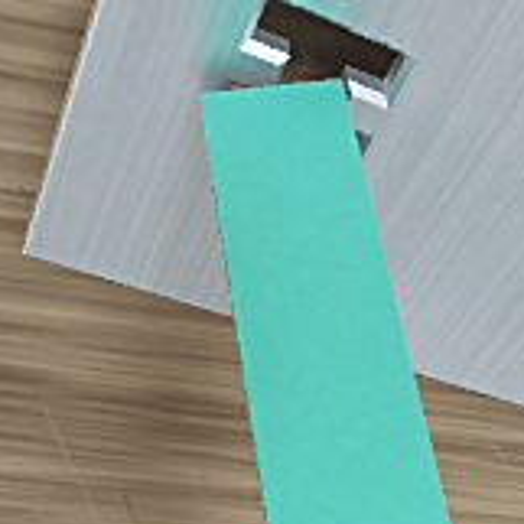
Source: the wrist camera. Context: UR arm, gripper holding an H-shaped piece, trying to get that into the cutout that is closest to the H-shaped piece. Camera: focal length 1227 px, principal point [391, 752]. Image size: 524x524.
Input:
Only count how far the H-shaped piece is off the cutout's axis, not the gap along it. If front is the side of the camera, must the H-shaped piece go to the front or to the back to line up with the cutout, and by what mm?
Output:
To the front, 5.6 mm.
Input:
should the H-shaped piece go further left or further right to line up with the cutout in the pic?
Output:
further right
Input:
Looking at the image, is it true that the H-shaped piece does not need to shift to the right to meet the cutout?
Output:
No
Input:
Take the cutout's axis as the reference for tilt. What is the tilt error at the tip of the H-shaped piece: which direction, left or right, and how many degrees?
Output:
Left, 6°
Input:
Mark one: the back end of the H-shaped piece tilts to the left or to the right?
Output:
right
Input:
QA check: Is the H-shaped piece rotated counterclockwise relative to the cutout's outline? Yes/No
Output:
Yes
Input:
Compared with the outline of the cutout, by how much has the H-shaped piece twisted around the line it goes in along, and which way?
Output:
Anticlockwise, 27°.
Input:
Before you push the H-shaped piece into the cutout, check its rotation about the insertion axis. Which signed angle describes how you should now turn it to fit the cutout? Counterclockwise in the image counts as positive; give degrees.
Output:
-27°
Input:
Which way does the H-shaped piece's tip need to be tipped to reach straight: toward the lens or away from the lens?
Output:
Toward the lens, by 3°.
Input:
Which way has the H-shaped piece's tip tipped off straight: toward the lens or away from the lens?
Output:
Away from the lens, by 3°.
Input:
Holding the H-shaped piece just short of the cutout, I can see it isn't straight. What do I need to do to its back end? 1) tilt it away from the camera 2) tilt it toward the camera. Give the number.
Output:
1
